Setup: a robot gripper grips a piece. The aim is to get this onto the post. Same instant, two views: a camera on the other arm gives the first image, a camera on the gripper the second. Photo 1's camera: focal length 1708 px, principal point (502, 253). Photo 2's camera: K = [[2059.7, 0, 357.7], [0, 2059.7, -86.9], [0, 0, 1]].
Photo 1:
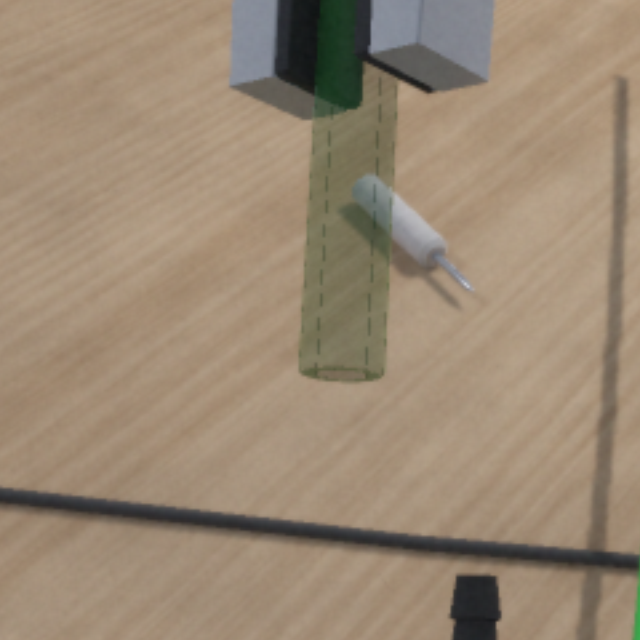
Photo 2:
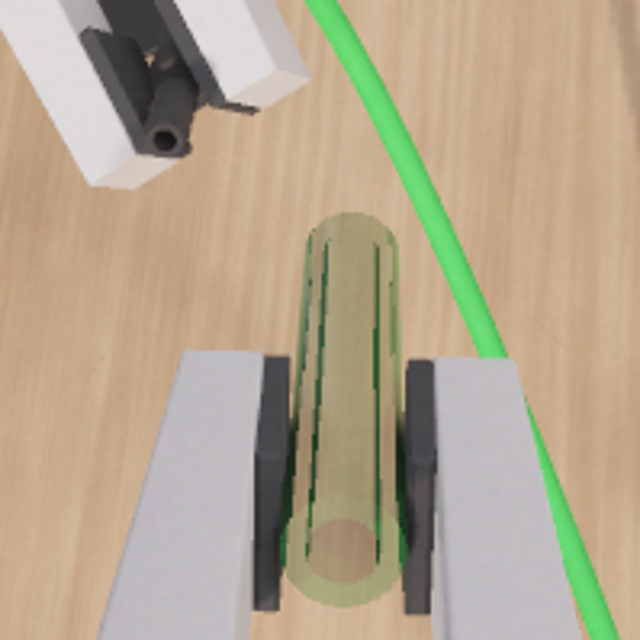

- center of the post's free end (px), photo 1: (476, 575)
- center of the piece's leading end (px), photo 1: (341, 374)
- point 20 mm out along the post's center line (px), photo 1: (483, 367)
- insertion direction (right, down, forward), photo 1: [-0.03, 0.97, -0.26]
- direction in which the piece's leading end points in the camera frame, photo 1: [-0.03, 0.97, -0.26]
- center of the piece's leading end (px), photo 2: (351, 254)
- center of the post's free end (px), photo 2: (164, 140)
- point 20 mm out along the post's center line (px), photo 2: (143, 219)
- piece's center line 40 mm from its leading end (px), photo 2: (345, 478)
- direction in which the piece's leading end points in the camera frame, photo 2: [0.01, -0.26, 0.96]
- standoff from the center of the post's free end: 21.3 mm
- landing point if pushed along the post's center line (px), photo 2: (354, 168)
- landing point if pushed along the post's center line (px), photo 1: (330, 581)

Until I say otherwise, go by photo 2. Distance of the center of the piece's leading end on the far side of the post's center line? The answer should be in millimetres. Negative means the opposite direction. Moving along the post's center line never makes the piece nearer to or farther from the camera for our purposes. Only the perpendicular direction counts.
0.1

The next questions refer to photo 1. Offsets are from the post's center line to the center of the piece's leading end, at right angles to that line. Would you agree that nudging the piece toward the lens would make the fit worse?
No

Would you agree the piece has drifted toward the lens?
No
